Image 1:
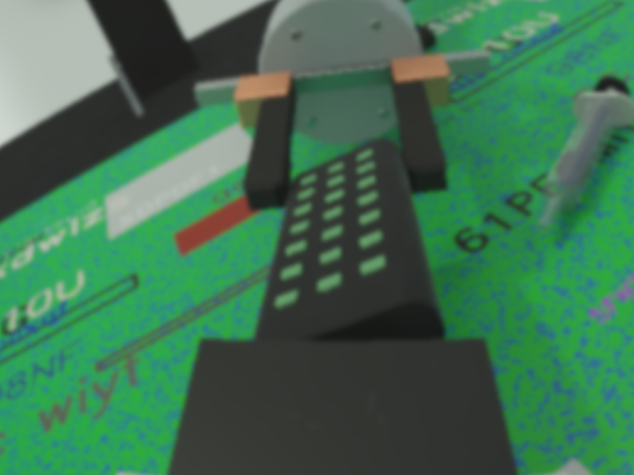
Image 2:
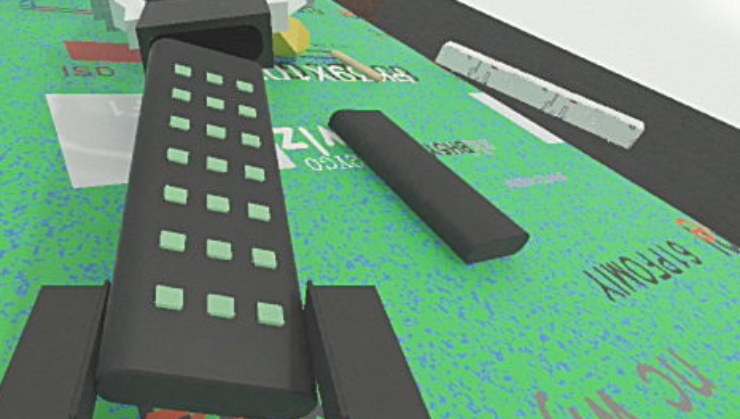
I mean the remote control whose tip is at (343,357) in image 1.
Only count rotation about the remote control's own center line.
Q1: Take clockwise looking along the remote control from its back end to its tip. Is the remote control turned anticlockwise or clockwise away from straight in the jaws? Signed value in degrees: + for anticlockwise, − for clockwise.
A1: -18
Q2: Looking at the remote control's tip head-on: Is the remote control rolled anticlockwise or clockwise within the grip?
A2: anticlockwise
